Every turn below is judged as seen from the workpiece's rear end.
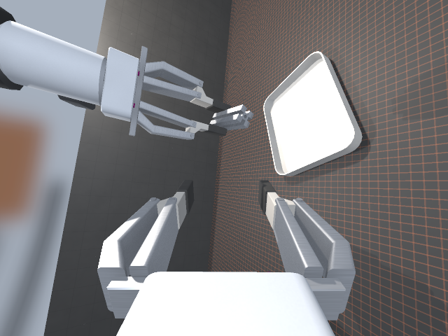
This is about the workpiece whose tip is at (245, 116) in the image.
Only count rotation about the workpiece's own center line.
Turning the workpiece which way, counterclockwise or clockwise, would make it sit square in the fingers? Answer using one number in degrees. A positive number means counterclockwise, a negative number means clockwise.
-17
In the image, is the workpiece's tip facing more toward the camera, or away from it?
Toward
